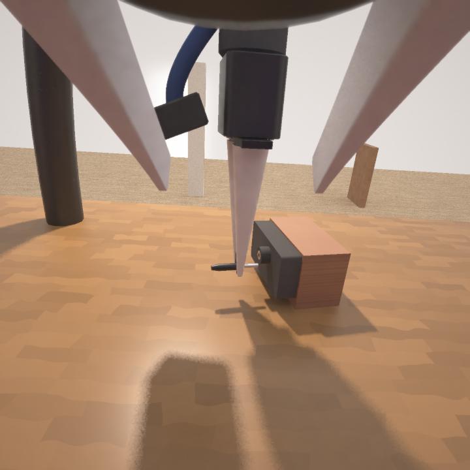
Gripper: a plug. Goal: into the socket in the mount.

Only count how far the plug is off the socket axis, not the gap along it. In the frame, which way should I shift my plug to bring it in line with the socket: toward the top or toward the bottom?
top

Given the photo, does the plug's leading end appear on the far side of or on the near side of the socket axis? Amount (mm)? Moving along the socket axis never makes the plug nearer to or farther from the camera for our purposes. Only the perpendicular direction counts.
Hard to tell from this view: probably between 8 mm to the near side and 7 mm to the far side. A closer look or another angle would help.

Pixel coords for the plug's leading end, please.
(258, 265)

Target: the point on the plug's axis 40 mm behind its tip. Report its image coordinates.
(218, 267)

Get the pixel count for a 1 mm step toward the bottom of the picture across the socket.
1.0

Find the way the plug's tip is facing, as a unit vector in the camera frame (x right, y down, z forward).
[0.97, -0.03, 0.23]

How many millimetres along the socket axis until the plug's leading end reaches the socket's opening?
2 mm

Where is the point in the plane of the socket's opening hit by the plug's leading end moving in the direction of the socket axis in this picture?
(260, 265)

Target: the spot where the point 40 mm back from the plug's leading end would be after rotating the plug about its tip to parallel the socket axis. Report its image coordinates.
(218, 267)
